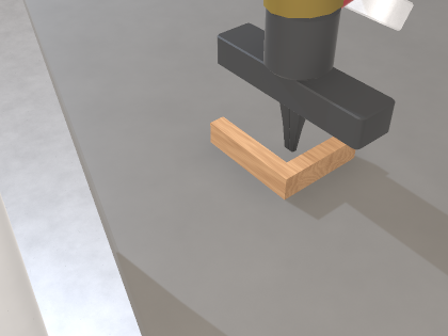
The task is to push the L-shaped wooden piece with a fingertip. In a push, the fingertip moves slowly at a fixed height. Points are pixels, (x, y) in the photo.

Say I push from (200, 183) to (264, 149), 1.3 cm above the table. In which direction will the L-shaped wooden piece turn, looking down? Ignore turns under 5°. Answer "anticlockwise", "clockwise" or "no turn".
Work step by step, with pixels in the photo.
In the photo, it goes mostly right.
The center of mass is at (280, 157).
The push's line passes above the center of mass.
Pushing right, above the center of mass, turns it clockwise.
Answer: clockwise
